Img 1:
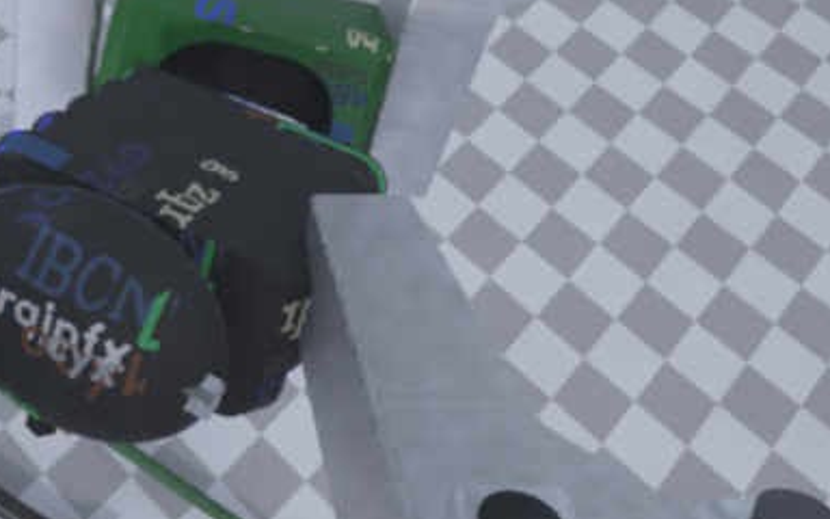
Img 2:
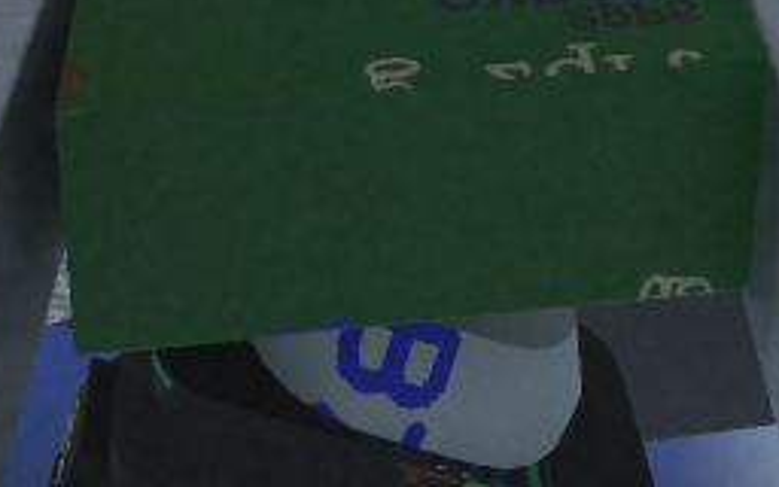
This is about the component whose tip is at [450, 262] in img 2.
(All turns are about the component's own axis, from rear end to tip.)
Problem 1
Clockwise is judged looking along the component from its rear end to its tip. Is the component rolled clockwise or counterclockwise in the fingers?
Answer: Clockwise
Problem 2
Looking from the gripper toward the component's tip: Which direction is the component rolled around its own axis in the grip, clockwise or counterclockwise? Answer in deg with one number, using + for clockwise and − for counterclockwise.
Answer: 14
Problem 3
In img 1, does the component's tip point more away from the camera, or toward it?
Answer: Away
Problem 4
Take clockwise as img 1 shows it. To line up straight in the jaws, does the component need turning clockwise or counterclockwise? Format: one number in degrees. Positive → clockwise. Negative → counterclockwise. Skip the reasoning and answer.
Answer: -14
